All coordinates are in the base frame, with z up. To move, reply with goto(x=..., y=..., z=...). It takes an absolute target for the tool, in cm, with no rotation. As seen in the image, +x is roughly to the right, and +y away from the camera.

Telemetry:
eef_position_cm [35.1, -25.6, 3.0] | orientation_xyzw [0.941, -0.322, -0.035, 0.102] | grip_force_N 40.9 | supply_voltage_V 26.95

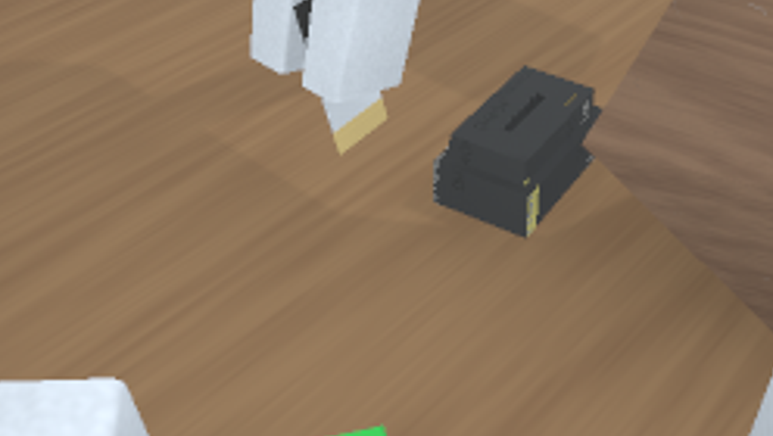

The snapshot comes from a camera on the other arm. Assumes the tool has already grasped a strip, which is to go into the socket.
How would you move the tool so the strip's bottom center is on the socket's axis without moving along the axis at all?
goto(x=37.7, y=-23.9, z=3.0)
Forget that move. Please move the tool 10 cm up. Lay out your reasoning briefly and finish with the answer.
Now at [35.1, -25.6, 3.0]
Move by [0.0, 0.0, 10.0]
x: 35.1 + 0.0 = 35.1
y: -25.6 + 0.0 = -25.6
z: 3.0 + 10.0 = 13.0
=> goto(x=35.1, y=-25.6, z=13.0)
